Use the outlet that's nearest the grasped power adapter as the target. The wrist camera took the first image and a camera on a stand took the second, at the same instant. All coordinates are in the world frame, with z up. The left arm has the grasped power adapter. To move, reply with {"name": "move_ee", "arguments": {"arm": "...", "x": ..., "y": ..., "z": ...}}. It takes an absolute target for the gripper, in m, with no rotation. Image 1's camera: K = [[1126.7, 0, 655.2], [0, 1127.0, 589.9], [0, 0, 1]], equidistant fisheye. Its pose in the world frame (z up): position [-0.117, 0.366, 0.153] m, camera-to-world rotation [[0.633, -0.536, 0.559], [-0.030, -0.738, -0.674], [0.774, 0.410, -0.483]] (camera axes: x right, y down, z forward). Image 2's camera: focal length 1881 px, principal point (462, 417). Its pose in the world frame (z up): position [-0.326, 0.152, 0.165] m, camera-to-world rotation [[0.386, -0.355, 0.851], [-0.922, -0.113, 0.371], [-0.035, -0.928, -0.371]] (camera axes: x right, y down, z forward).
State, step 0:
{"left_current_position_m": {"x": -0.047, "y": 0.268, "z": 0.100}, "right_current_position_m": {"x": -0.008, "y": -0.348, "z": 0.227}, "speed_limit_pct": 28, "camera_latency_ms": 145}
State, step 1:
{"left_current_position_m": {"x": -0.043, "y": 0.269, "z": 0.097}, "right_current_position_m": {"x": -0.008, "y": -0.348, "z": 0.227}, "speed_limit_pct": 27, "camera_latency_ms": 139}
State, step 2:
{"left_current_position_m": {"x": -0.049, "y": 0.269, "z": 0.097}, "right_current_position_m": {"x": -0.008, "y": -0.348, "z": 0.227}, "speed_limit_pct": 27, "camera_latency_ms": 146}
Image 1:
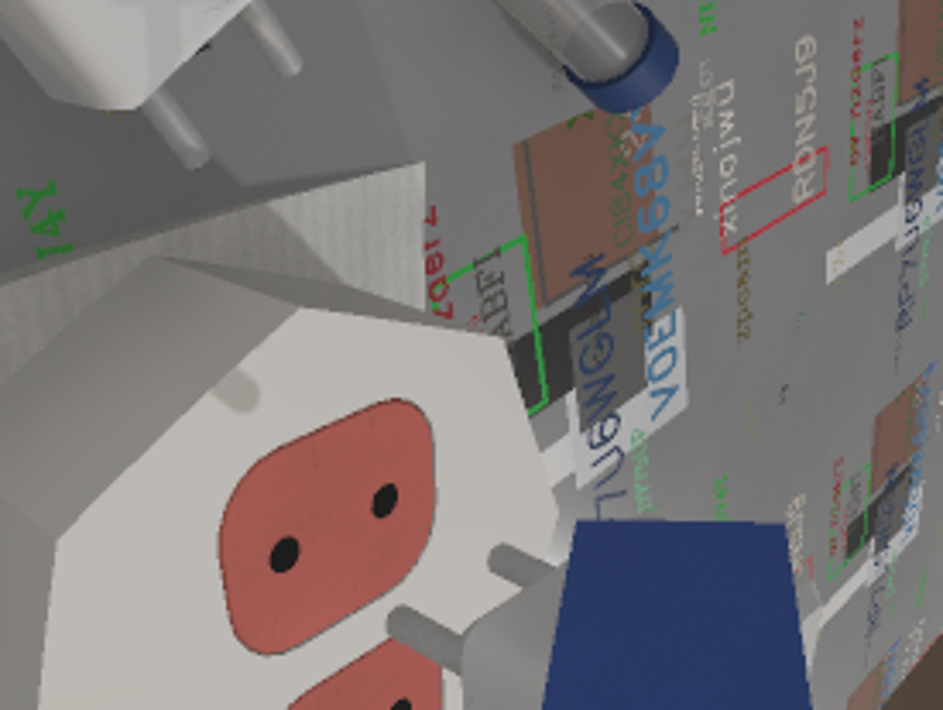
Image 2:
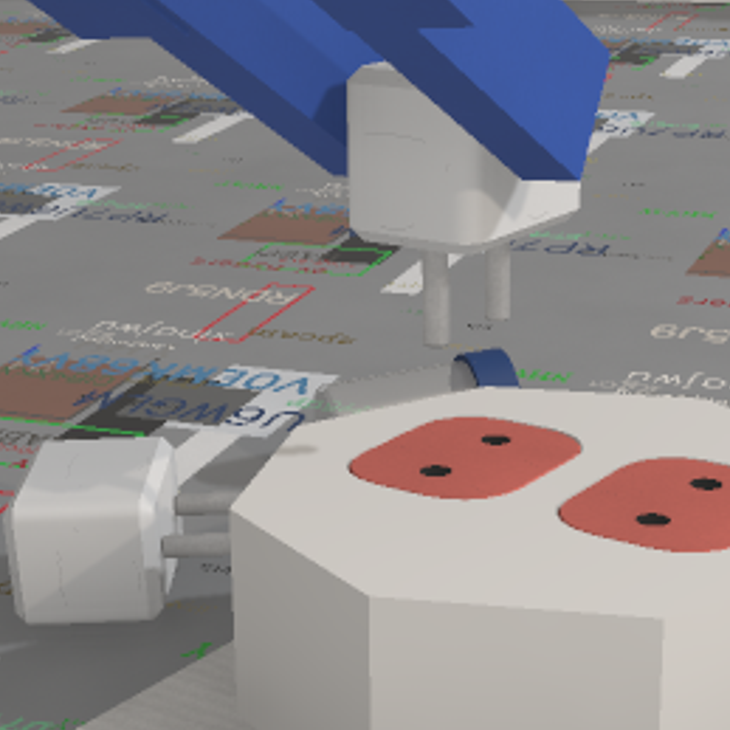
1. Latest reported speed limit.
27%
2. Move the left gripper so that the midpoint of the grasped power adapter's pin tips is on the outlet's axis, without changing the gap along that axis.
{"name": "move_ee", "arguments": {"arm": "left", "x": -0.049, "y": 0.269, "z": 0.097}}
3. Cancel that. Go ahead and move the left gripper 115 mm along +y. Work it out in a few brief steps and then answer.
Now at {"x": -0.049, "y": 0.269, "z": 0.097}
Move by {"x": 0.000, "y": 0.115, "z": 0.000}
x: -0.049 + 0.000 = -0.049
y: 0.269 + 0.115 = 0.384
z: 0.097 + 0.000 = 0.097
So: {"name": "move_ee", "arguments": {"arm": "left", "x": -0.049, "y": 0.384, "z": 0.097}}
